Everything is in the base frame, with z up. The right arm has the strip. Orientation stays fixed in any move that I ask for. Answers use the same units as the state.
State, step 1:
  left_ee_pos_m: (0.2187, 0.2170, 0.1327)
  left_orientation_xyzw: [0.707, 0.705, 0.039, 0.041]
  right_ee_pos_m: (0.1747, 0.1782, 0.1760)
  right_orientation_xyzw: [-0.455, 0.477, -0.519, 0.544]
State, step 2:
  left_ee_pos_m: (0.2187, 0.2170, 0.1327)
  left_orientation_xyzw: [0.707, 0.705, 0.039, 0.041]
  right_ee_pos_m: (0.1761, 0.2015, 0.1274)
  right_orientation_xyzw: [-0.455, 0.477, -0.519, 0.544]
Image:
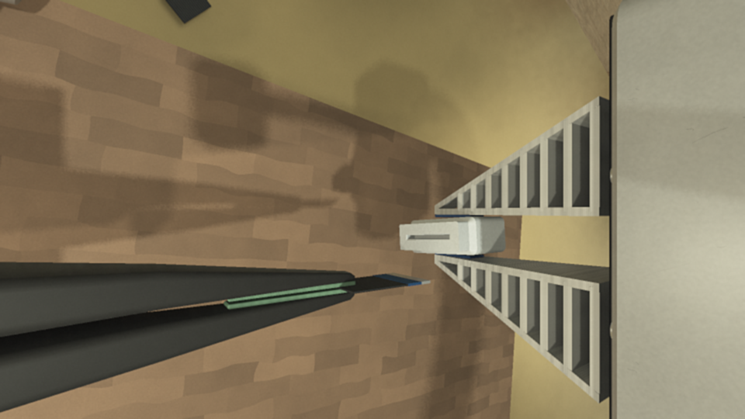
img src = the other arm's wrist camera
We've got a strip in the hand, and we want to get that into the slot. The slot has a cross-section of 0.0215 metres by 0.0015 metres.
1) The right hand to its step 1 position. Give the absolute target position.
(0.1747, 0.1782, 0.1760)

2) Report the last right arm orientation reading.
[-0.455, 0.477, -0.519, 0.544]
